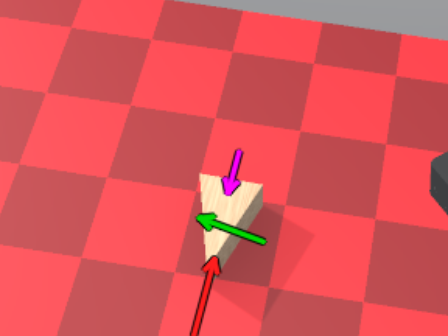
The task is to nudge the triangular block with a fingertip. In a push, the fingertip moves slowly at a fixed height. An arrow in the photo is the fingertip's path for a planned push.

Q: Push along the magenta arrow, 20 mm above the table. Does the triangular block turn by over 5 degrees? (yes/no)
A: no
